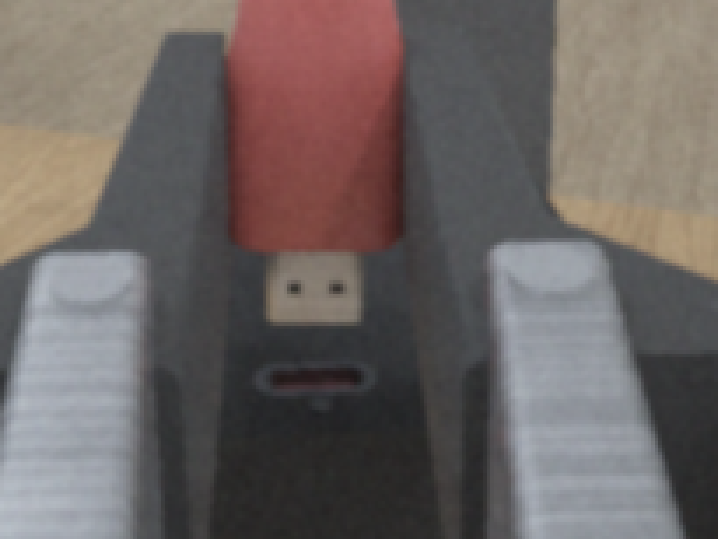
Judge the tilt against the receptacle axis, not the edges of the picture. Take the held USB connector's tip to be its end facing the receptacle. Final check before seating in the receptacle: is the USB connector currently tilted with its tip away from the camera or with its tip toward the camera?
It is tilted with its tip 5° toward the camera.

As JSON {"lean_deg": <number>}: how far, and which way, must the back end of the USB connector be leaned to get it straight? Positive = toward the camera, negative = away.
{"lean_deg": 5}

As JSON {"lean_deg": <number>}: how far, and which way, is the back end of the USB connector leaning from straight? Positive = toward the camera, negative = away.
{"lean_deg": -5}
